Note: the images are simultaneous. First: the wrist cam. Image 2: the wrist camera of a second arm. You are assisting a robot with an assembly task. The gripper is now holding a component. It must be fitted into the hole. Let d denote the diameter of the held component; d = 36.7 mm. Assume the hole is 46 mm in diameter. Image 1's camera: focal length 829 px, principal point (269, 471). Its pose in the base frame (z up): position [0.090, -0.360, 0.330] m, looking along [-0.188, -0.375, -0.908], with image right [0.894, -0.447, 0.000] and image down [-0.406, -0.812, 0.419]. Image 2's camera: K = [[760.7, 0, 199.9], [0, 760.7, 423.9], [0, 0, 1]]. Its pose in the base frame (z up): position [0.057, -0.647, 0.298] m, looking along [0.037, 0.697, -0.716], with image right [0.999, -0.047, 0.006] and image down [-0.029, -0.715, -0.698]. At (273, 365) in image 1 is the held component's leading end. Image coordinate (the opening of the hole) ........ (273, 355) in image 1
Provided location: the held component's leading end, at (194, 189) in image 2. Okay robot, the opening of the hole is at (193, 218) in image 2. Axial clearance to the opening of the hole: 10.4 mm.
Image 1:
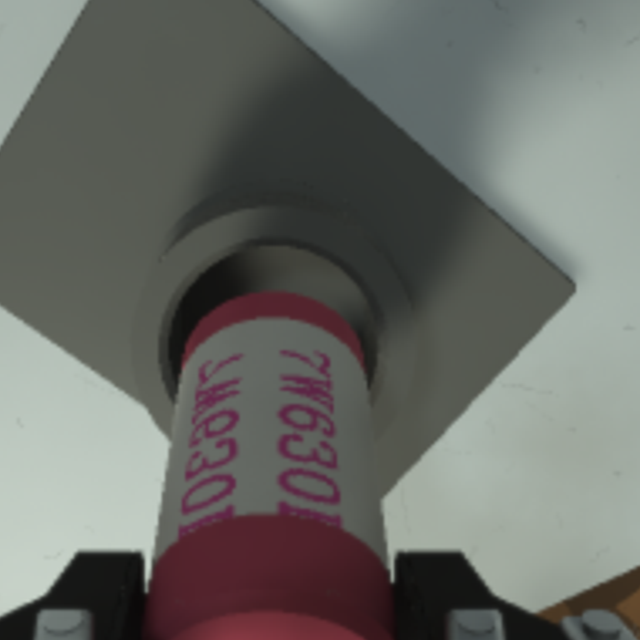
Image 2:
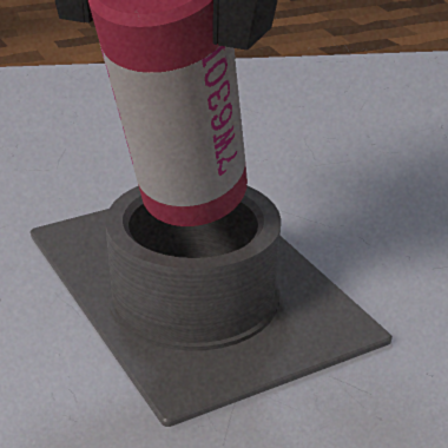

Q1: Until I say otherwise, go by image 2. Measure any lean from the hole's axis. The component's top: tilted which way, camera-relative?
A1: Toward the camera.
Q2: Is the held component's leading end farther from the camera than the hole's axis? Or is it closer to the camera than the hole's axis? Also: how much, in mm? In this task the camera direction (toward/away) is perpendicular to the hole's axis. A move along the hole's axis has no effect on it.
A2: Farther, 1.0 mm
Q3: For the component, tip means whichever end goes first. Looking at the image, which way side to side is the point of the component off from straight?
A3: Right
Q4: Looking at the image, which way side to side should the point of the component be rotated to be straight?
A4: Left
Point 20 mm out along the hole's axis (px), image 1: (273, 385)
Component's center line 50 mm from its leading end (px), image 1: (270, 547)
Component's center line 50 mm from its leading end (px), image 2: (170, 61)
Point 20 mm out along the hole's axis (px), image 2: (193, 164)
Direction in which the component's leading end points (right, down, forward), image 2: [0.13, 0.47, 0.87]
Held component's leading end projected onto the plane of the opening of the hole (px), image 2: (194, 216)
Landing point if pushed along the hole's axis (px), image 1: (273, 350)
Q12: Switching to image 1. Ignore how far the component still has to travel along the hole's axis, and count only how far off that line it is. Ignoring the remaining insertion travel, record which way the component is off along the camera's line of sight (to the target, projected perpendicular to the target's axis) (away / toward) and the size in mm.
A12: Toward, 1.1 mm
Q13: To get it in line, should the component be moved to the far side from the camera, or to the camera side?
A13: To the far side from the camera, 1.1 mm.
